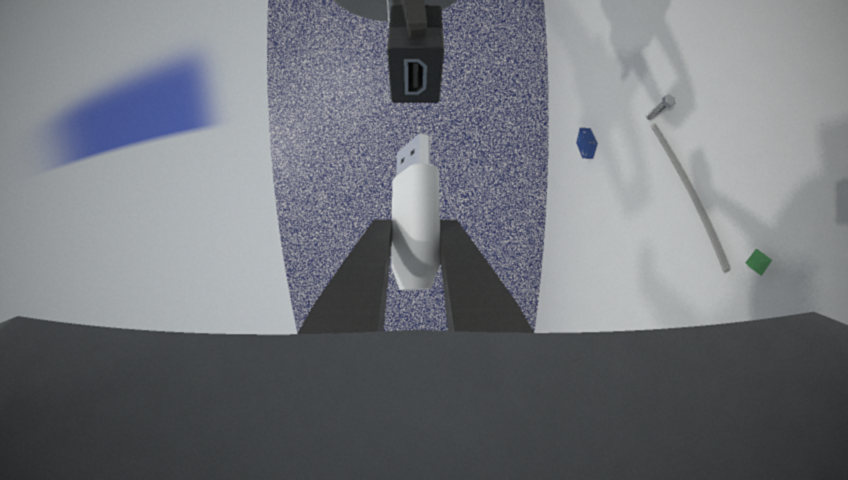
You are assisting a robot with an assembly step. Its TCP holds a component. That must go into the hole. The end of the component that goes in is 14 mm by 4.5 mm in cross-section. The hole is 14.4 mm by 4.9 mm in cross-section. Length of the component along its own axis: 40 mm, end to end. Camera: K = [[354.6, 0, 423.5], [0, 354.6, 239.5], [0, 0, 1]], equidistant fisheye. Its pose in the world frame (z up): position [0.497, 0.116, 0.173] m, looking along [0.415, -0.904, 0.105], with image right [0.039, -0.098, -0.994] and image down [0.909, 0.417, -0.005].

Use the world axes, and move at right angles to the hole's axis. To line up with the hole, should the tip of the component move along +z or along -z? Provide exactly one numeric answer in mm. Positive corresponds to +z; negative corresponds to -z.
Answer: -0.1

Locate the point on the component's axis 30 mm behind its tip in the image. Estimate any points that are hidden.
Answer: (414, 250)

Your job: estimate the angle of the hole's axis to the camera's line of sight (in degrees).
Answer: 46°

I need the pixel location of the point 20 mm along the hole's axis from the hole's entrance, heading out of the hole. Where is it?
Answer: (415, 126)

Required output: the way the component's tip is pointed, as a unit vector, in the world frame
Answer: [-0.82, -0.57, 0.03]

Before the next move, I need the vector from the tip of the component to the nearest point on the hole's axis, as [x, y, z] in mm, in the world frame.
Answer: [0.1, -0.1, -0.1]

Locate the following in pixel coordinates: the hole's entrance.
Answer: (415, 77)

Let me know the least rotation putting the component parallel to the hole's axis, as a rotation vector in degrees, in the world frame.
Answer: [0, 1, 8]

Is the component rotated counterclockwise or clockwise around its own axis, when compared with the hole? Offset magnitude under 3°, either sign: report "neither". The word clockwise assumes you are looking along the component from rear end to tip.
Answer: clockwise

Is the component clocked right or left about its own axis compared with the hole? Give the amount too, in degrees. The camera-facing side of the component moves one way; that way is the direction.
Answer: right, 27°

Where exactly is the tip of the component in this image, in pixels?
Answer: (414, 144)

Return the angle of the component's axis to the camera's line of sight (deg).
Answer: 64°

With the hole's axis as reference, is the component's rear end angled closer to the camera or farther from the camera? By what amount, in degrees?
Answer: farther, 8°

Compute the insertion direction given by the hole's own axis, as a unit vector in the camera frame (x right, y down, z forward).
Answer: [-0.01, -0.95, 0.31]

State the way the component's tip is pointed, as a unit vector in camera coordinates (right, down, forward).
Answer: [-0.01, -0.98, 0.18]

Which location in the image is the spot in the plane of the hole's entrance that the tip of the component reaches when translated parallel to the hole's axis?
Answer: (415, 77)

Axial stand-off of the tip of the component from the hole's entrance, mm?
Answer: 26.5 mm
